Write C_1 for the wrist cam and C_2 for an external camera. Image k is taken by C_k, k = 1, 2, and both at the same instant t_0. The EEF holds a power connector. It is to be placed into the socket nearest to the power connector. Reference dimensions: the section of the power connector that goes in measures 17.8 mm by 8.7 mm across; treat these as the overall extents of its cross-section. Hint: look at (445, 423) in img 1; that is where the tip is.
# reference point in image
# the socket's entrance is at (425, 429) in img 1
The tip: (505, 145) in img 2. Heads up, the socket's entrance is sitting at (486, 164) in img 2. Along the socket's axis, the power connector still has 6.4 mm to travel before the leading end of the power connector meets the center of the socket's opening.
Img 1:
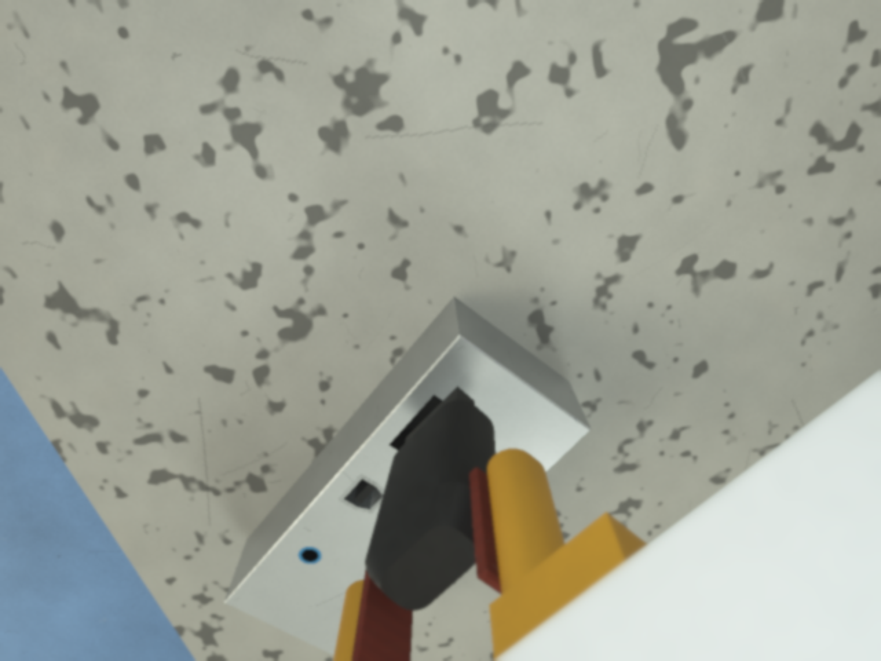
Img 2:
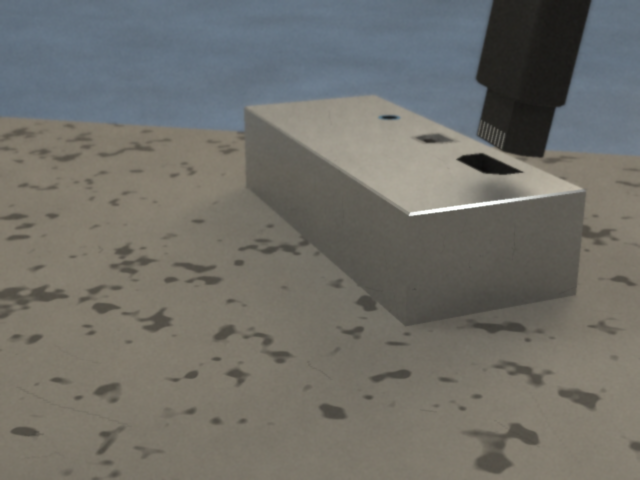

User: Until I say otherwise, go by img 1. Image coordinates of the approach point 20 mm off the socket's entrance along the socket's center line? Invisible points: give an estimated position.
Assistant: (426, 482)

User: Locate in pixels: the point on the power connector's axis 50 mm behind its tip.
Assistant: (428, 567)

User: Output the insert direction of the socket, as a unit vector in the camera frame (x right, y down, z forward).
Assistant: [-0.03, -0.41, 0.91]

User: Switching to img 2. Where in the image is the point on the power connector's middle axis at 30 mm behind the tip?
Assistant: (538, 10)

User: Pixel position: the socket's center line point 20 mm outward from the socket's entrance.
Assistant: (491, 78)

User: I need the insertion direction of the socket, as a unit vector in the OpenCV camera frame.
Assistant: [0.00, 0.94, 0.35]

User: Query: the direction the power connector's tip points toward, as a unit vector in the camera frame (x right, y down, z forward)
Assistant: [-0.17, 0.93, 0.33]

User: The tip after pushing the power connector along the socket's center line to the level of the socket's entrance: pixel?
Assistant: (504, 172)

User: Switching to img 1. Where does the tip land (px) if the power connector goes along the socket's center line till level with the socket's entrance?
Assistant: (444, 408)

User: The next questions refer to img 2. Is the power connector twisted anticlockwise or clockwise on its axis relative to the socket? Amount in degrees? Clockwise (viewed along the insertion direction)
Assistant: Clockwise, 3°

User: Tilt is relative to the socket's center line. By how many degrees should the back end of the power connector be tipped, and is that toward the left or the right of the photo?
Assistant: 9°, toward the left.

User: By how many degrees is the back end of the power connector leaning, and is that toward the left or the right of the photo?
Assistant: 9°, toward the right.

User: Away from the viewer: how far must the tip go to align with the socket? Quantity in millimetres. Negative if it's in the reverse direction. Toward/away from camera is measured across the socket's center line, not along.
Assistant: 6.3

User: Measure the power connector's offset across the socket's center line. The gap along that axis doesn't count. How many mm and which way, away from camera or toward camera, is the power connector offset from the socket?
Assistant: 6.3 mm toward the camera.

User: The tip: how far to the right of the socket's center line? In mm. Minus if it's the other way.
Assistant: 4.1

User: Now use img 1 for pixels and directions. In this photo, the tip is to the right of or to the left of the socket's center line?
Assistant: Right

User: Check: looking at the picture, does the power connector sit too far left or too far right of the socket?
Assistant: Too far right
